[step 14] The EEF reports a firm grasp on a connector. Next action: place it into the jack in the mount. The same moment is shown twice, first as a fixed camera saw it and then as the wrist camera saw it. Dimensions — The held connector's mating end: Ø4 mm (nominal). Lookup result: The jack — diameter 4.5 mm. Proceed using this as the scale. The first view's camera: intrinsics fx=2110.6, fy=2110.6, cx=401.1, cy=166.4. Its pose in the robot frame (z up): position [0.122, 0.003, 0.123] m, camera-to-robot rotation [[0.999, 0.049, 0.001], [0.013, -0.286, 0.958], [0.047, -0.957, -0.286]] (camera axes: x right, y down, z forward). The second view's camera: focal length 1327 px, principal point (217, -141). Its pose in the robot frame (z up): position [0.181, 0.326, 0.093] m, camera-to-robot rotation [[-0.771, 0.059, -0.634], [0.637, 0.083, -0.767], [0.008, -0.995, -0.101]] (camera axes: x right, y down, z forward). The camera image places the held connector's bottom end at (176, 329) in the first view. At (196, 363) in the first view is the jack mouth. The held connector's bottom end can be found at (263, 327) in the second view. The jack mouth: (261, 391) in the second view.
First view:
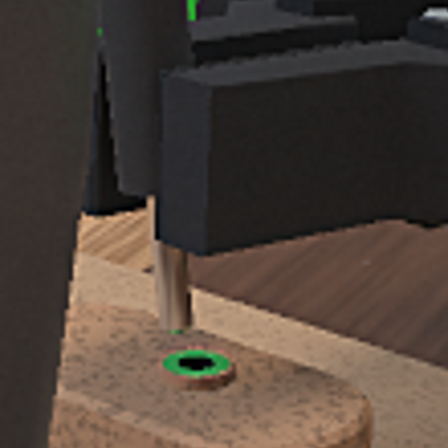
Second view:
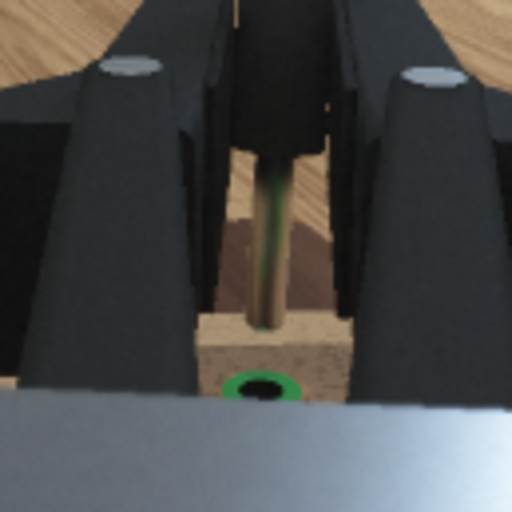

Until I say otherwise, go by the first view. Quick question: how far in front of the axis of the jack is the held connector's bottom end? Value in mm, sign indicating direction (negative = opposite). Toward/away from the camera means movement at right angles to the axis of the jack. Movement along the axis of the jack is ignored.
1.9
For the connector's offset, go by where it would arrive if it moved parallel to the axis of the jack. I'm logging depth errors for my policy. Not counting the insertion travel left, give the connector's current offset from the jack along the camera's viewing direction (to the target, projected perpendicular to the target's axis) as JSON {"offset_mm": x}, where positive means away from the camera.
{"offset_mm": -1.9}
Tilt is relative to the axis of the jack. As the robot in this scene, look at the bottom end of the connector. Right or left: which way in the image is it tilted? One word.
right
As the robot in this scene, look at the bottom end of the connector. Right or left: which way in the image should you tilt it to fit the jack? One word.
left
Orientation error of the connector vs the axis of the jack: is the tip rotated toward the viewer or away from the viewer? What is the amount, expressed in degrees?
away, 1°
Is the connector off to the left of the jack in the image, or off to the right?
It's off to the left.
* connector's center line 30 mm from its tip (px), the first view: (151, 81)
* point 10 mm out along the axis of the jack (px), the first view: (197, 283)
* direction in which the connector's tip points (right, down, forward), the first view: [0.06, 0.95, 0.32]
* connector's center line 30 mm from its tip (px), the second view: (284, 25)
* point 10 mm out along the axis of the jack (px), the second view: (262, 292)
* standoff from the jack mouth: 5.0 mm
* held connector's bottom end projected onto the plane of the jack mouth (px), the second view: (263, 375)
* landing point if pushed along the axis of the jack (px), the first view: (176, 369)
